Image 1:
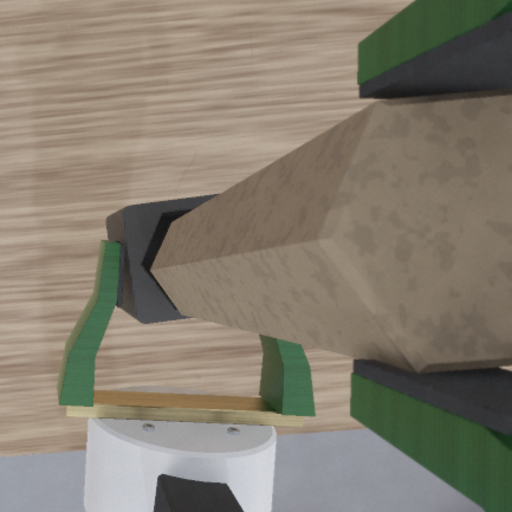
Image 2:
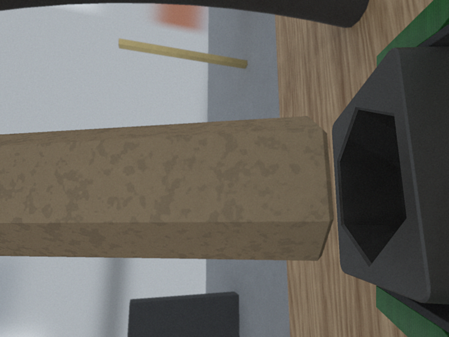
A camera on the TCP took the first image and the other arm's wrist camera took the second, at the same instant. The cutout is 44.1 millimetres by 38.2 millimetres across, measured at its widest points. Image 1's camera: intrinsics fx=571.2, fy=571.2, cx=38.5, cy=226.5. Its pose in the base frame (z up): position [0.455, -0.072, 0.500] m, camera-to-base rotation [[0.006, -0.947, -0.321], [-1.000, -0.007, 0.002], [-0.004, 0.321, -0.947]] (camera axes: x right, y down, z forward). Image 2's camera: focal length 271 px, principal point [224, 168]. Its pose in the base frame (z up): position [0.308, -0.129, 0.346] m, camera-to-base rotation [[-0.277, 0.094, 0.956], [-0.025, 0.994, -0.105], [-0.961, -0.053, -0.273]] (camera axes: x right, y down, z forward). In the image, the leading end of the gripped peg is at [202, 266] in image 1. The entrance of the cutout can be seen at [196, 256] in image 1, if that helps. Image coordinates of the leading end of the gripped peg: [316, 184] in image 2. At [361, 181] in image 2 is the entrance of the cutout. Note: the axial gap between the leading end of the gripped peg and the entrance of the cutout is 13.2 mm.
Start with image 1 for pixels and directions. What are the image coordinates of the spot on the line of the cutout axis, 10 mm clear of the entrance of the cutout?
[203, 257]
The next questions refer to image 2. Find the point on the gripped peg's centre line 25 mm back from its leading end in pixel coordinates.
[226, 186]
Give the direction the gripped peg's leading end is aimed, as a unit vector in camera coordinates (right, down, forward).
[0.99, -0.03, -0.14]
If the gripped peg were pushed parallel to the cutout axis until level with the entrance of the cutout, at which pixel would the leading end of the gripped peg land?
[367, 185]
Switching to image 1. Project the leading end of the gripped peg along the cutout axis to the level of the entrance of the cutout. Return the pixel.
[193, 265]
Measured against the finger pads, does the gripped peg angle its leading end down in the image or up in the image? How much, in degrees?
4° down
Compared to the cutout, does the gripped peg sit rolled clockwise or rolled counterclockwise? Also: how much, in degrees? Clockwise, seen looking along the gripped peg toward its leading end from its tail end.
3° clockwise
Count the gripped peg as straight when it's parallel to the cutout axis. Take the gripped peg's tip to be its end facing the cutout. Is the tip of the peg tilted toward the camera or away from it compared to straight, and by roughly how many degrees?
Away from the camera, 3°
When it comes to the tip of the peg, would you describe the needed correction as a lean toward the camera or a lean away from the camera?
Toward
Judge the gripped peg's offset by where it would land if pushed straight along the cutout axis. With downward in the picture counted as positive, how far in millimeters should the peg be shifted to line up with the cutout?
-3.4 mm
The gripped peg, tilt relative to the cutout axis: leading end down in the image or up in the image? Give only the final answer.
Down
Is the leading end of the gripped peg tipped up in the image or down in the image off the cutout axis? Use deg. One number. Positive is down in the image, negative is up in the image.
3
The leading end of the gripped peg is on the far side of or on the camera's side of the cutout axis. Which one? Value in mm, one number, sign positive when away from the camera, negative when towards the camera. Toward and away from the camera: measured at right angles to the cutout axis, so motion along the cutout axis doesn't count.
-1.1
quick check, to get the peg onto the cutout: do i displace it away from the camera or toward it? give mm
away from the camera, 1.1 mm
